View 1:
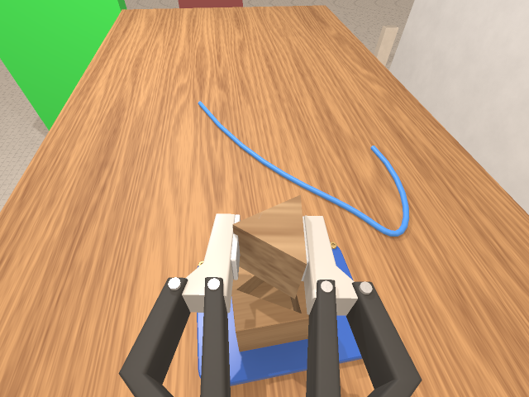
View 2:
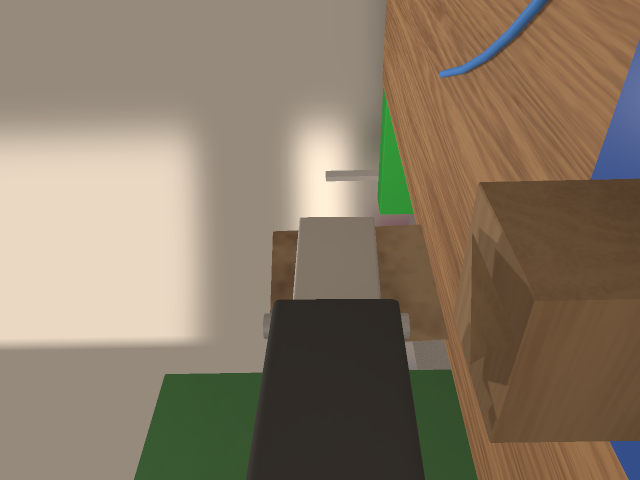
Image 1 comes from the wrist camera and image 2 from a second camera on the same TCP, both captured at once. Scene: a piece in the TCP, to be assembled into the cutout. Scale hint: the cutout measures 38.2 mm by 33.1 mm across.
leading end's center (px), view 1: (274, 266)
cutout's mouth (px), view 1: (274, 283)
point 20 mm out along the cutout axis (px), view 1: (276, 267)
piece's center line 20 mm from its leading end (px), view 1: (276, 248)
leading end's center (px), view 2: (428, 299)
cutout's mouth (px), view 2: (483, 310)
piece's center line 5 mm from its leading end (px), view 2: (409, 300)
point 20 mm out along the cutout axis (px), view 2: (405, 311)
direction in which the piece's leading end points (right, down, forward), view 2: [1.00, -0.05, 0.02]
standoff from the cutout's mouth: 13.6 mm
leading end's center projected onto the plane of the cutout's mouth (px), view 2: (479, 298)
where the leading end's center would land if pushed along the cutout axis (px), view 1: (273, 277)
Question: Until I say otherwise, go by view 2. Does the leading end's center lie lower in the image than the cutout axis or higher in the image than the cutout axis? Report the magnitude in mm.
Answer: 2.9 mm higher
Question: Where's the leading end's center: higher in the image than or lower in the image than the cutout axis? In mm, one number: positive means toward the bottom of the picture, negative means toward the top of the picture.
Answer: -2.9
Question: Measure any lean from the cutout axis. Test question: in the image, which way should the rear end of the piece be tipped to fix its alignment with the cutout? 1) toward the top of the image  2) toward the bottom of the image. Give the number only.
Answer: 1
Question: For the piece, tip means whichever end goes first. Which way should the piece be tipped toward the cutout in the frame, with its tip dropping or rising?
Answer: dropping
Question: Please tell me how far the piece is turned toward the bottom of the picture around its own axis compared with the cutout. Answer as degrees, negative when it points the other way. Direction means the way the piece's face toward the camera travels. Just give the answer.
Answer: 11
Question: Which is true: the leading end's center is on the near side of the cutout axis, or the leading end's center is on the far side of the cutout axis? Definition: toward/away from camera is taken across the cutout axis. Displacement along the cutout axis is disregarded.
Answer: far side
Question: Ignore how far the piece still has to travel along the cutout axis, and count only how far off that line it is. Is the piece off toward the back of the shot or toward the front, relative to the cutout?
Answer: Toward the back
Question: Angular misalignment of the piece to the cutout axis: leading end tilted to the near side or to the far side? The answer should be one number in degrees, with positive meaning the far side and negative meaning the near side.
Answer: 1
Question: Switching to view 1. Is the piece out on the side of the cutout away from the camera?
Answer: Yes
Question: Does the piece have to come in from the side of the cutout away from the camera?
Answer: Yes
